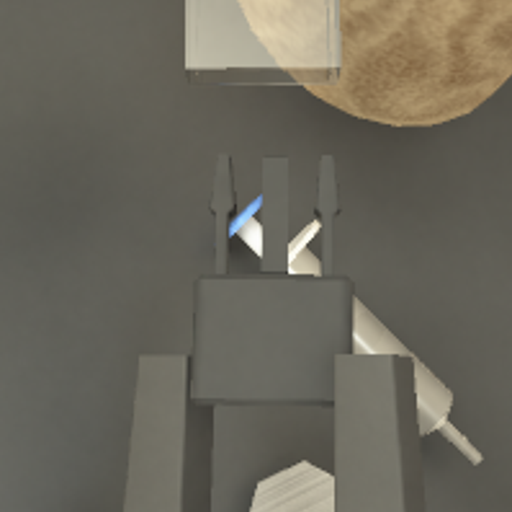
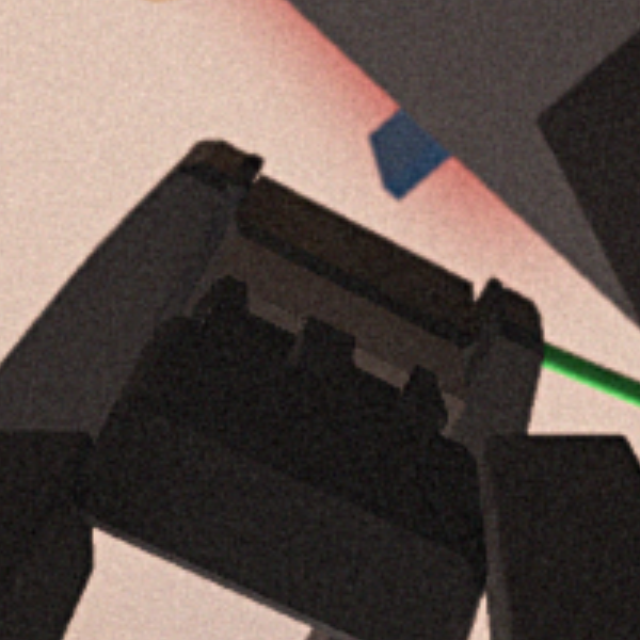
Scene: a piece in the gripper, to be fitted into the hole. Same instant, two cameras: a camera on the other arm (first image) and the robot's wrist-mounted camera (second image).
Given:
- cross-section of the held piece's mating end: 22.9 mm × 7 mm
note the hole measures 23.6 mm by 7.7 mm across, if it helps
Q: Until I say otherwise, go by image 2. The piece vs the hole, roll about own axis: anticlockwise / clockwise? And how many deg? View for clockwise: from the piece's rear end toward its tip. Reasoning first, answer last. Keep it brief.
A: Across its tip, its midline runs from (207, 308) to (420, 409)
Matched to the hole, that would run from (209, 306) to (419, 411)
So it's rolled about 1° anticlockwise
=> Anticlockwise, 1°

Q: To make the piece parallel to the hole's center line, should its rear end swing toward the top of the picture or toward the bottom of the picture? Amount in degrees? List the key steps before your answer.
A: Tip at (314, 359)
30 mm back along its center line: (292, 476)
If it were straight, that would be at (288, 462)
The difference has a component of 14.5 px toward the bottom of the picture
At about 13.77 px/mm, that's 14.5 / 13.77 = 1.1 mm
Its rear end leans asin(1.1 / 30) = 2° that way, so its tip points toward the top of the picture
=> Up, 2°

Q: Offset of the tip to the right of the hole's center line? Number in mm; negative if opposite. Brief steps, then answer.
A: Tip at (314, 359), hole at (314, 389)
Gap along the axis ≈ 13.6 mm
Pushed straight in, it lands at (323, 324)
Its miss has a component of 9.7 px to the right
Scale that way ≈ 10.54 px/mm
Offset = 9.7 / 10.54 = 0.9 mm
=> 0.9

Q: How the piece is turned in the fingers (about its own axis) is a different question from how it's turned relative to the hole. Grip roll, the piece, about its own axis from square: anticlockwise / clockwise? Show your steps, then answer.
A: Across its tip, its midline runs from (207, 308) to (420, 409)
Square in the fingers, that would run from (196, 358) to (432, 360)
So it's rolled about 26° clockwise
=> Clockwise

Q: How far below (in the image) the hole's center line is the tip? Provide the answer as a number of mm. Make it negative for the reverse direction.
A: -6.3

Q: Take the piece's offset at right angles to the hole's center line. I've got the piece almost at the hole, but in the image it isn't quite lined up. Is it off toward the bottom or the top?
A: top

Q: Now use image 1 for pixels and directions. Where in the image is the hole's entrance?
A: (263, 76)

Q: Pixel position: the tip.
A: (275, 159)

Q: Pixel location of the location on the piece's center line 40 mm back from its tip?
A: (272, 395)

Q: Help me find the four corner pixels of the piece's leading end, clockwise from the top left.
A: (217, 154), (334, 155), (332, 164), (219, 163)

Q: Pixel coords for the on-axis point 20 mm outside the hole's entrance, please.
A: (264, 189)

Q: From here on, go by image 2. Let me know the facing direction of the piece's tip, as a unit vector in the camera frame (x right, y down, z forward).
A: [-0.05, -0.13, 0.99]

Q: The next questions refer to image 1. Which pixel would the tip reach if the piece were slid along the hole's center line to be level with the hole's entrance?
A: (274, 86)

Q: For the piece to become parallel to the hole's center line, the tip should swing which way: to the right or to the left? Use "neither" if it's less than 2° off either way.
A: neither
